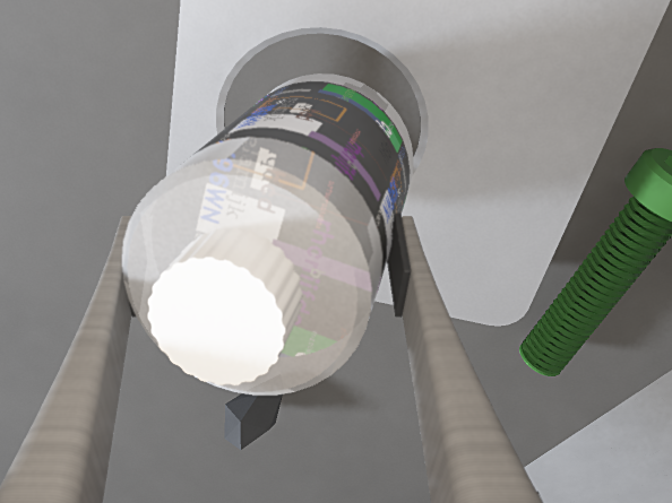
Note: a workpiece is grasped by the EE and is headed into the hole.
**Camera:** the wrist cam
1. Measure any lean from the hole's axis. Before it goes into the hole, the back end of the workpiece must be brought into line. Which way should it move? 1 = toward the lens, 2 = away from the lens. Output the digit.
2

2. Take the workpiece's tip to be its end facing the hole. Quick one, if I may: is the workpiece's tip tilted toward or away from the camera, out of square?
Away

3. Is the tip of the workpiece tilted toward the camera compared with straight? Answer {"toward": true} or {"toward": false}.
{"toward": false}

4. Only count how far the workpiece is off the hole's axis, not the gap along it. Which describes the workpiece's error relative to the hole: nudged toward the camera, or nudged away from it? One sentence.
It's nudged away from the camera.

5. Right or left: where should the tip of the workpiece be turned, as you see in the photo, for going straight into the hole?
left

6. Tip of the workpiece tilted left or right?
Right

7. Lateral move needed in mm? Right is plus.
-3 mm
